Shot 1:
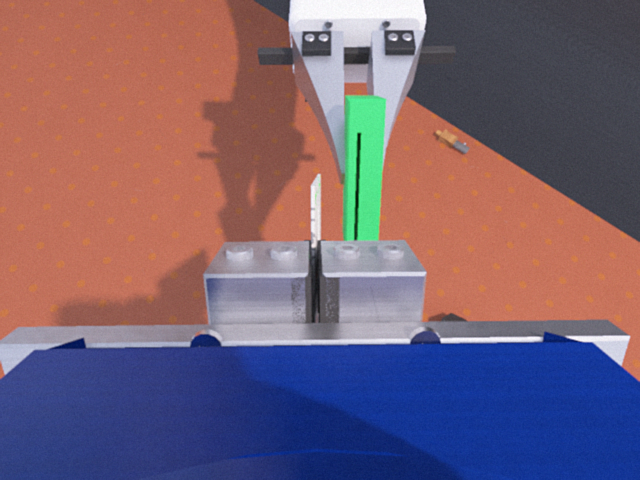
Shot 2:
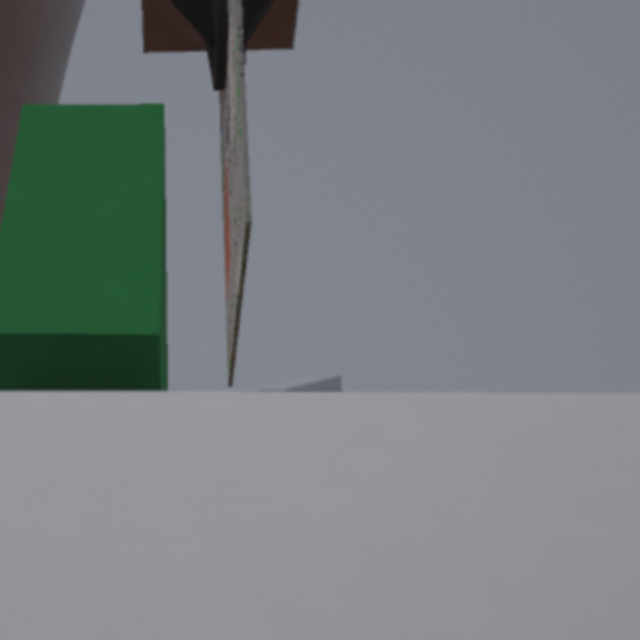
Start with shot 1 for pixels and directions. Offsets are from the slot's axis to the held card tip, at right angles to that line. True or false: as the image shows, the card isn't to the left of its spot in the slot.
False

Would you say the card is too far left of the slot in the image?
Yes

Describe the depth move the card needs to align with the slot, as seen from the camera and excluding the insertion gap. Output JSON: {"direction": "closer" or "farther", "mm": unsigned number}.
{"direction": "closer", "mm": 13.2}

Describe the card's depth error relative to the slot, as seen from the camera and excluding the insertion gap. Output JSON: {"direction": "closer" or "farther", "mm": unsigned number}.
{"direction": "farther", "mm": 13.2}

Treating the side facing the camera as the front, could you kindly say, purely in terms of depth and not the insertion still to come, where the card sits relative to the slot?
Behind it

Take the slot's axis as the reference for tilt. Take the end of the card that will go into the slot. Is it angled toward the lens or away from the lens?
Away from the lens
